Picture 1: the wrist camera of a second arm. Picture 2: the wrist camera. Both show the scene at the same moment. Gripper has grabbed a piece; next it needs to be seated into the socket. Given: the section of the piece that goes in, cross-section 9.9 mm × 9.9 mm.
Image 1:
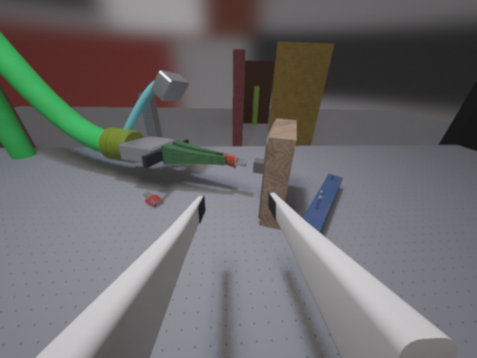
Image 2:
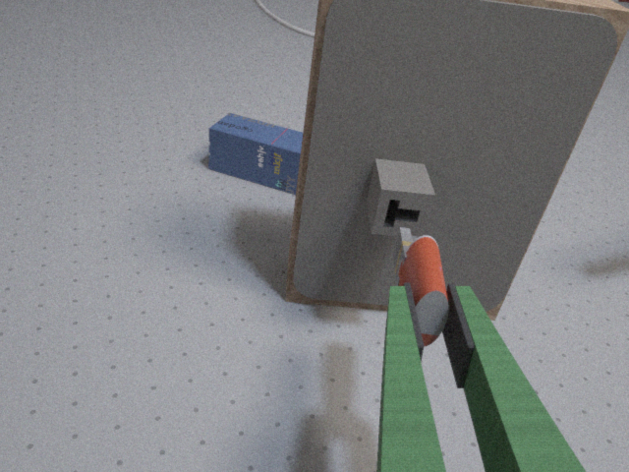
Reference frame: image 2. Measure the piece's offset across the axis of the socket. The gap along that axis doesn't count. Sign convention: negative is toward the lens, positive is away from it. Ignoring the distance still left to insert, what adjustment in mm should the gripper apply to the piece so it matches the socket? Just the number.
-1.1

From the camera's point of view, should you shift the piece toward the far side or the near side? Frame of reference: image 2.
The near side

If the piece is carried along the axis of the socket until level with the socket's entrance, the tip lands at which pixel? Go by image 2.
(406, 216)

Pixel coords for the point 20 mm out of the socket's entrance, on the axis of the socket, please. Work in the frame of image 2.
(412, 254)

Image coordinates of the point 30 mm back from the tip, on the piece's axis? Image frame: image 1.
(227, 159)

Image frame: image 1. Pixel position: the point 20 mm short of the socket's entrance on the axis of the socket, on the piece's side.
(241, 163)

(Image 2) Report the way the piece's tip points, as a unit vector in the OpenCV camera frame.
[0.06, -0.50, 0.86]

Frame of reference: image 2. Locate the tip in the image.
(412, 240)

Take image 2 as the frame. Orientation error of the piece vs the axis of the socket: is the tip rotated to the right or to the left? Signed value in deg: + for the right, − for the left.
+1

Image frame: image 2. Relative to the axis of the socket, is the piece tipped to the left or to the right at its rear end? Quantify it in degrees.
Left, 1°

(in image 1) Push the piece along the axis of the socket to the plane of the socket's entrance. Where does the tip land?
(254, 165)

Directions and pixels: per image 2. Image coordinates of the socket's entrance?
(402, 214)

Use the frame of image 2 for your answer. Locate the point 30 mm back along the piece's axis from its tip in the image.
(425, 302)

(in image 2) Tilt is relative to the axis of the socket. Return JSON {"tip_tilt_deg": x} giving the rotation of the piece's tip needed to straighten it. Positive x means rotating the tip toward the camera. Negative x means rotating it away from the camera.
{"tip_tilt_deg": 7}

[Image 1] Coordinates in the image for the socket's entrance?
(254, 165)

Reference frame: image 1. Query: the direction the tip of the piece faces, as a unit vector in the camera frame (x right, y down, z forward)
[0.94, 0.27, -0.22]

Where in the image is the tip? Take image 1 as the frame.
(245, 164)

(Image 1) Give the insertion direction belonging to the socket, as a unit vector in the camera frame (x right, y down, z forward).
[0.96, 0.15, -0.21]
